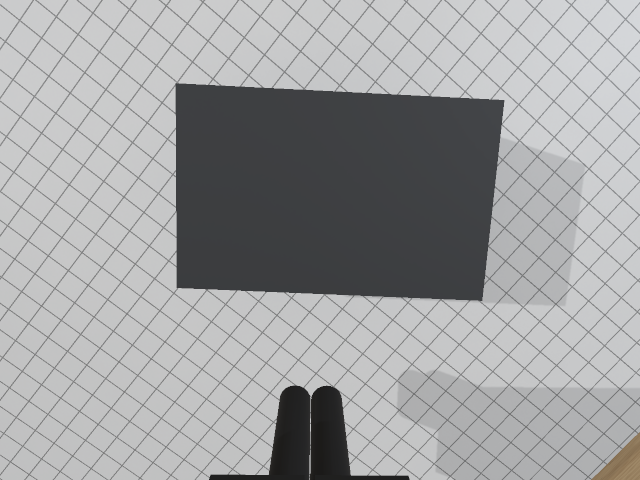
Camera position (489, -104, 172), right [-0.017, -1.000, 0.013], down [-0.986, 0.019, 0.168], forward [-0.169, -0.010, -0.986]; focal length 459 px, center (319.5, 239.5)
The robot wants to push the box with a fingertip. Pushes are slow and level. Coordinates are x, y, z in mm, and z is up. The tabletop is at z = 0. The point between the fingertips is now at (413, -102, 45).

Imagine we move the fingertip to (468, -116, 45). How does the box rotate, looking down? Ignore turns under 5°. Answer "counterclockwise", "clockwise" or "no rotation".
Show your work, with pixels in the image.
The push goes from (310, 415) to (357, 234).
In the image, it goes mostly up.
The center of mass is at (331, 190). Projected to the push's height, it's at (334, 194).
The push's line passes right of the center of mass.
Pushing up, right of the center of mass, turns it counterclockwise.
Answer: counterclockwise
